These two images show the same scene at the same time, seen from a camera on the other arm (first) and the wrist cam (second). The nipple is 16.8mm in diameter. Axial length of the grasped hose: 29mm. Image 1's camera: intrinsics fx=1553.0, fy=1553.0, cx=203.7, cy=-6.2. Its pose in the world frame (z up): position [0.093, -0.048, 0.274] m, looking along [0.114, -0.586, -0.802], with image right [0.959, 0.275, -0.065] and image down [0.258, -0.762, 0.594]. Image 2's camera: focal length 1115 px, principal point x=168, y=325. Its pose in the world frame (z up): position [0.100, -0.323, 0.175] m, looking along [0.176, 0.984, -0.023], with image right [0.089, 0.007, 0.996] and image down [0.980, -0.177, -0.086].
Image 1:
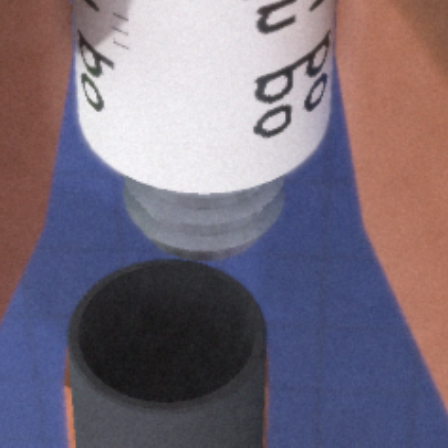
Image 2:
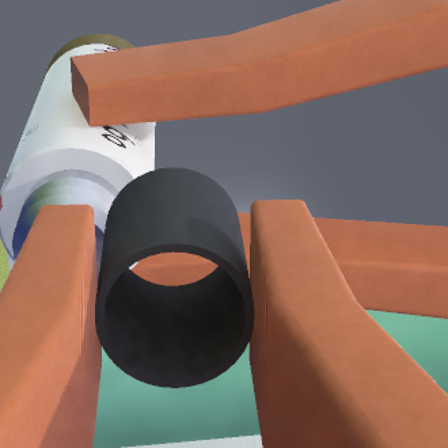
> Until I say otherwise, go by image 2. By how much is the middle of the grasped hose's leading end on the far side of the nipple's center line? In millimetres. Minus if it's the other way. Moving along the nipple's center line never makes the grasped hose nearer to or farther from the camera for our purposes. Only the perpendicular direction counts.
-6
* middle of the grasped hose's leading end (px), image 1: x=167, y=330
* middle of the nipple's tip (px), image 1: x=204, y=215
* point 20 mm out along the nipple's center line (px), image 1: x=204, y=340
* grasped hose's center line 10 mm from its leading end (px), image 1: x=168, y=396
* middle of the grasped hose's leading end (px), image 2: x=172, y=231
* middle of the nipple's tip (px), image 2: x=67, y=256
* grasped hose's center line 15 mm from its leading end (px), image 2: x=173, y=272
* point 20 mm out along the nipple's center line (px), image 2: x=55, y=315
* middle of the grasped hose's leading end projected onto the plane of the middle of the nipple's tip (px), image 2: x=172, y=231
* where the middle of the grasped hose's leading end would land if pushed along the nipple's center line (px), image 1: x=167, y=329
